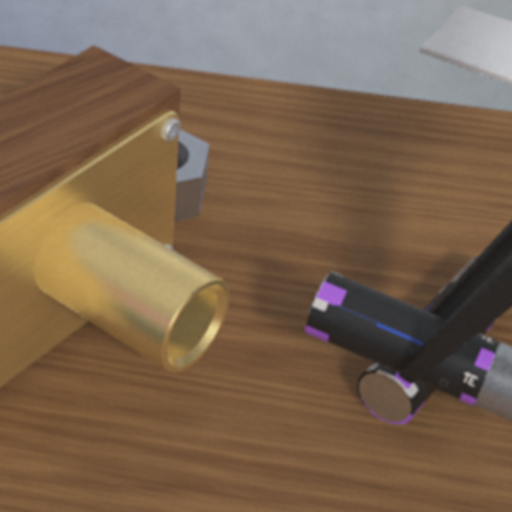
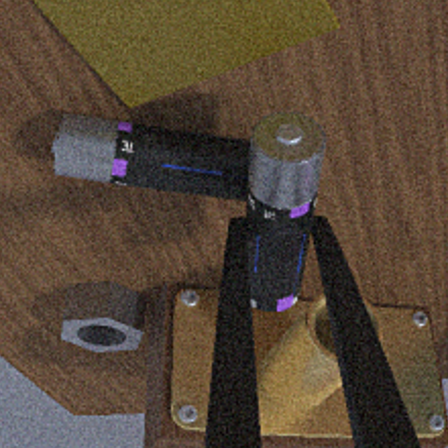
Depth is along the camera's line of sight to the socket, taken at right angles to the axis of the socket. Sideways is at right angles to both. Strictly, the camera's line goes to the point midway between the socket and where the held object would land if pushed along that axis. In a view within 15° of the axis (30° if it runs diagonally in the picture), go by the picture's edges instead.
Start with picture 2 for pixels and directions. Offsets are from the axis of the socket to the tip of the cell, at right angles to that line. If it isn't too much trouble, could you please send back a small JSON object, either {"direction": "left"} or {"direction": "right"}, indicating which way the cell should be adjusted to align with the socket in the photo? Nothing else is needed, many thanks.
{"direction": "right"}

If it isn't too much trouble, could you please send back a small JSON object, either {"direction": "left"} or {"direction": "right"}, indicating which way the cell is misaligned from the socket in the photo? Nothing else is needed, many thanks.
{"direction": "left"}

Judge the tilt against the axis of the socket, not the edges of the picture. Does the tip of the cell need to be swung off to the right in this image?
No.

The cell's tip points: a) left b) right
b

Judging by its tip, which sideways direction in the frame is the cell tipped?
Right
